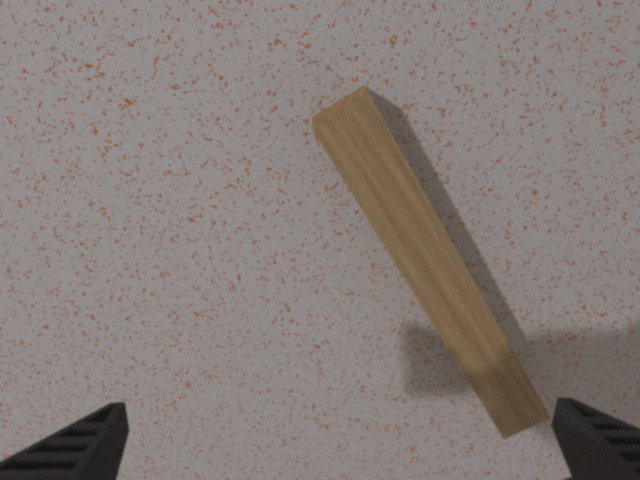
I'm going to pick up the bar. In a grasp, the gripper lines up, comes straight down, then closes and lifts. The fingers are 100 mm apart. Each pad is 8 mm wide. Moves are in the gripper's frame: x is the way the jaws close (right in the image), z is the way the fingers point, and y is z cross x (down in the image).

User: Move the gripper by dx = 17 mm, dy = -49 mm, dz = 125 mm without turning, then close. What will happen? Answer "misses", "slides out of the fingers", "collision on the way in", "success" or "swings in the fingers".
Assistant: slides out of the fingers

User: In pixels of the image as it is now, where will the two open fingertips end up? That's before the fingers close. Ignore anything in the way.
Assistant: [242, 98] and [494, 99]

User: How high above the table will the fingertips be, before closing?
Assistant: 13 mm

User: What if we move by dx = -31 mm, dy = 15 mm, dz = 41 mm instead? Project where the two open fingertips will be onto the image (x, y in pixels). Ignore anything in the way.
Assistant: [66, 362] and [393, 359]

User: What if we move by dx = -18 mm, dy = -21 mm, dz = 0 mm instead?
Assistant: [30, 339] and [490, 336]

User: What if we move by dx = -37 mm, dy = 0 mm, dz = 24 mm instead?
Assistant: [11, 355] and [384, 352]

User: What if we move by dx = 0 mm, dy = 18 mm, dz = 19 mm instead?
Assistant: [154, 418] and [515, 414]

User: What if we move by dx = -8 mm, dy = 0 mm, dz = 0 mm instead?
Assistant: [90, 416] and [518, 412]

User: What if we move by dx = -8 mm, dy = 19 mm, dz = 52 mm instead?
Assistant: [154, 351] and [458, 349]
